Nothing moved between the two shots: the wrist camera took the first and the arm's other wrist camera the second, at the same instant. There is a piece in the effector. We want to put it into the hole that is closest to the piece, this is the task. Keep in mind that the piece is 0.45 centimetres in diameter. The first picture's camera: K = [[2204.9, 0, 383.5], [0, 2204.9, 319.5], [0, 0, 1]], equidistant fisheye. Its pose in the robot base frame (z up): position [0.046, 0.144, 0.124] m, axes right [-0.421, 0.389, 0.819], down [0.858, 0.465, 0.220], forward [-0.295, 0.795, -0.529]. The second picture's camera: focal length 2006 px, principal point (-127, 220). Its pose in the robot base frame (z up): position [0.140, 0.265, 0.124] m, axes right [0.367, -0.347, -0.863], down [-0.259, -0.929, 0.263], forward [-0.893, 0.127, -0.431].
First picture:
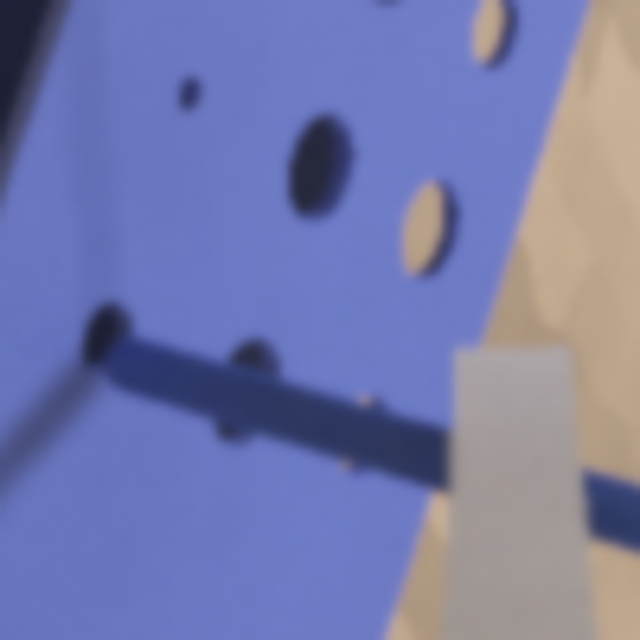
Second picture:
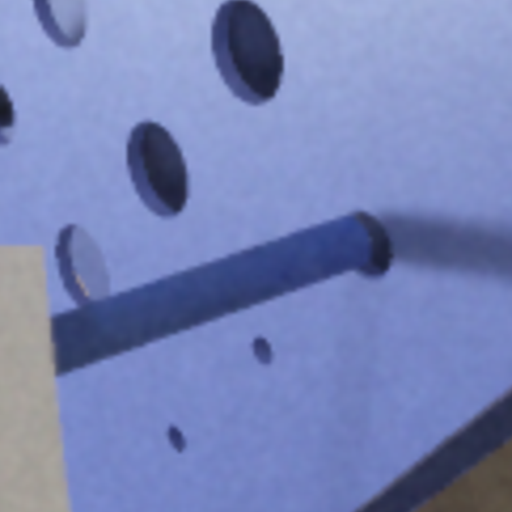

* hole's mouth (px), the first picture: (107, 339)
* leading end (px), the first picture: (124, 362)
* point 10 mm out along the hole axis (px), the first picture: (208, 369)
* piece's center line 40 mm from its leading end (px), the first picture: (577, 500)
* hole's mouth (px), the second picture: (366, 245)
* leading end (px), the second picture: (353, 241)
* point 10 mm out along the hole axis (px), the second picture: (272, 278)
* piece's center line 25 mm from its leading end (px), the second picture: (105, 328)
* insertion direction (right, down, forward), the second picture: [0.86, -0.26, 0.43]
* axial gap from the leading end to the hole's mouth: 2 mm
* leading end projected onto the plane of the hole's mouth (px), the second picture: (371, 234)
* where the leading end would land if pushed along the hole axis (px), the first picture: (105, 356)
